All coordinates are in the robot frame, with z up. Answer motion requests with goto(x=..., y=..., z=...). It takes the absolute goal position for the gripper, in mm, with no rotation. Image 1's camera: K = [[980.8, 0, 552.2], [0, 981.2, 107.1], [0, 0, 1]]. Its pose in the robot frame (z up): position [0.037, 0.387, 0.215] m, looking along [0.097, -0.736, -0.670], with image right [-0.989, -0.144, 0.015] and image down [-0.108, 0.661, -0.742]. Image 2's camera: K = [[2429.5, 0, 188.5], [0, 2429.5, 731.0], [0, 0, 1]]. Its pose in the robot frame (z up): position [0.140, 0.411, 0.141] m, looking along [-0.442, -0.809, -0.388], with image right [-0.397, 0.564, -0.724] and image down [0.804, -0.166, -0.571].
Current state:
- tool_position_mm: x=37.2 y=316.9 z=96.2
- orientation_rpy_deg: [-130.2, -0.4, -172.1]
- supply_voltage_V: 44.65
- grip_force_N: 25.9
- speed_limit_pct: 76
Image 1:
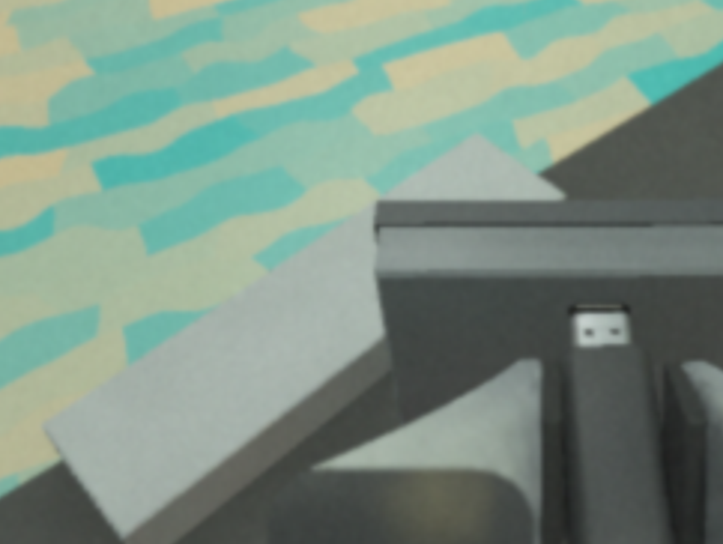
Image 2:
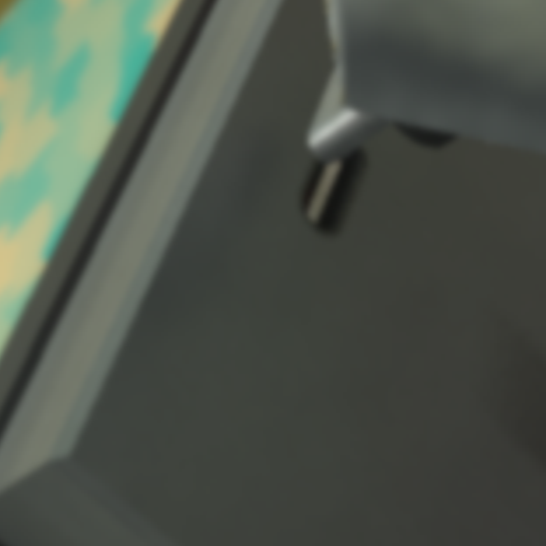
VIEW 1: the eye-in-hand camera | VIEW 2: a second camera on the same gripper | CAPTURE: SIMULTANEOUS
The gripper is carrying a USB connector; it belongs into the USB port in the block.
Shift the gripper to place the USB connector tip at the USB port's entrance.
goto(x=37.5, y=313.2, z=92.8)
